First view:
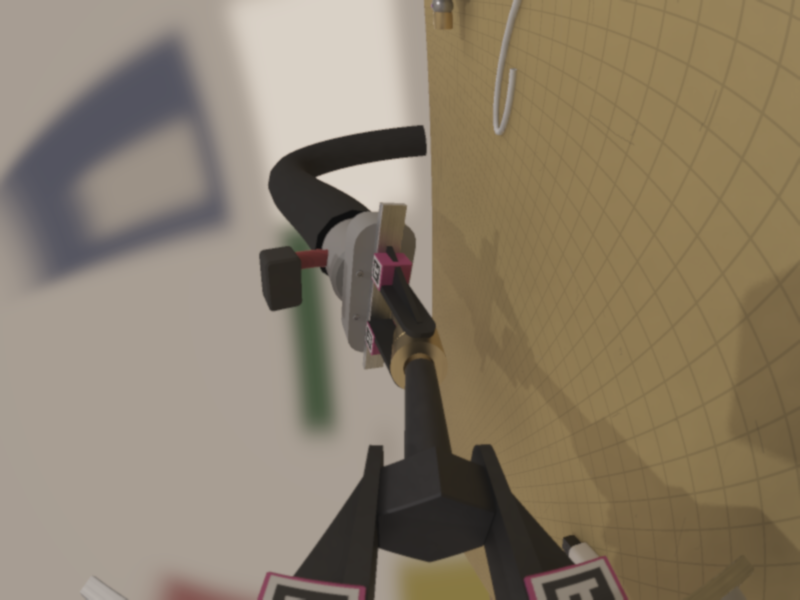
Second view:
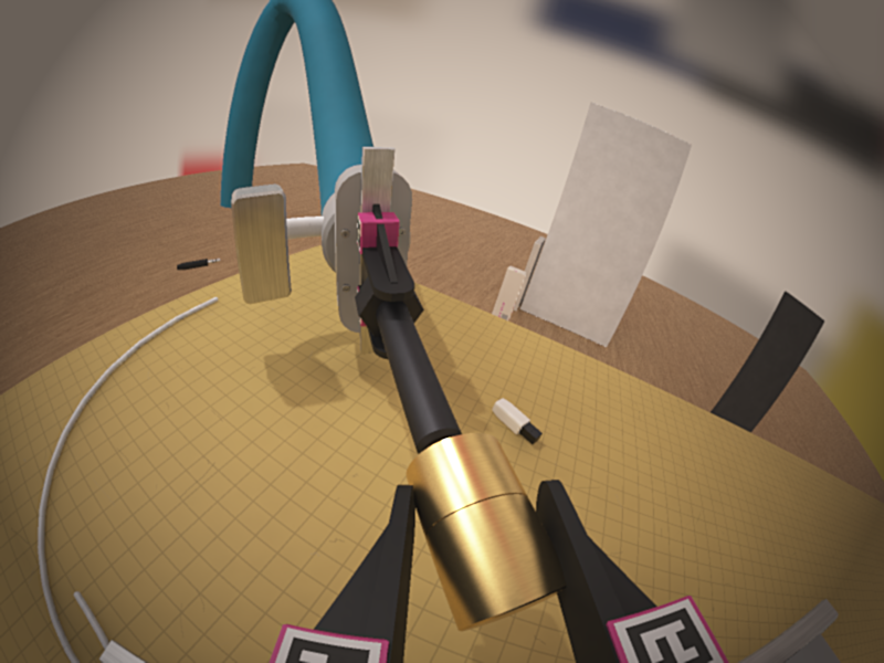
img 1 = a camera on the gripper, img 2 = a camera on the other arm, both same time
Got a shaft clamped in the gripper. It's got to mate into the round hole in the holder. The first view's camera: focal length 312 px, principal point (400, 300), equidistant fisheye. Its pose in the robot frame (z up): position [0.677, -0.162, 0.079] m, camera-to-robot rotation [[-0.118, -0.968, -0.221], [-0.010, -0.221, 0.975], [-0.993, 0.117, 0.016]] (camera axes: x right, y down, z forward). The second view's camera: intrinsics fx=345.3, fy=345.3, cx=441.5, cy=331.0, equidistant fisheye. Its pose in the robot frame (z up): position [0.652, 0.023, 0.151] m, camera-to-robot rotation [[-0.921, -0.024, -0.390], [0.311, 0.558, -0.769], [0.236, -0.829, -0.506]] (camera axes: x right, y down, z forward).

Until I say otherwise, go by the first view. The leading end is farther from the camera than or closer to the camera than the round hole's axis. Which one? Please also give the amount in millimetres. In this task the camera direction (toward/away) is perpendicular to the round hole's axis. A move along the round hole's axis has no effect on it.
closer, 1.7 mm

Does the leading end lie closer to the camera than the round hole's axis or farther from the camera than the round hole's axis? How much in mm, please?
closer, 1.7 mm

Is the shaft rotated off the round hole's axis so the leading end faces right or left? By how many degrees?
right, 0.3 degrees

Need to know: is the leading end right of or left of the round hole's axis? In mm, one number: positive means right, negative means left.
0.4

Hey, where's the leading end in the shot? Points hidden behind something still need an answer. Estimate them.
(420, 370)

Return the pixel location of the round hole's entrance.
(419, 368)

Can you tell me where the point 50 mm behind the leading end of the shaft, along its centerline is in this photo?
(426, 438)

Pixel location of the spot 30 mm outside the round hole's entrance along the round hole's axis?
(422, 400)

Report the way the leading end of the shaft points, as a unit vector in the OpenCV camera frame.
[0.02, -0.23, 0.97]

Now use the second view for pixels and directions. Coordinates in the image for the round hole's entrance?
(454, 464)

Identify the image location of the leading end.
(441, 447)

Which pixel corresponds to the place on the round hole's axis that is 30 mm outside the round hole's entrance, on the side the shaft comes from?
(424, 390)

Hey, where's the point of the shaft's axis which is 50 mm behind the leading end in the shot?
(402, 342)

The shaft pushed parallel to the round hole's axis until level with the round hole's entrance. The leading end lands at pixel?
(448, 465)

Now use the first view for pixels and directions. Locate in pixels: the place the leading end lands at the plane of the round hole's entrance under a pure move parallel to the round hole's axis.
(419, 365)
